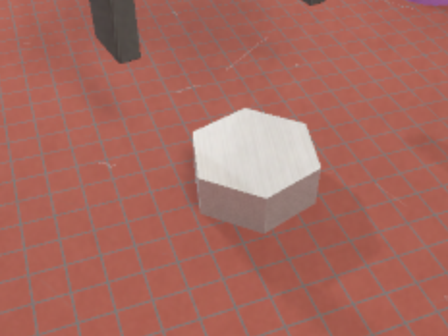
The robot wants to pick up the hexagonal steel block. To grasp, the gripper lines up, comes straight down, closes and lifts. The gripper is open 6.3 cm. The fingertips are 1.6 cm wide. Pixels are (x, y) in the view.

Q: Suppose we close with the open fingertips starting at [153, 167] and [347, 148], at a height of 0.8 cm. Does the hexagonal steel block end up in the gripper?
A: Yes.
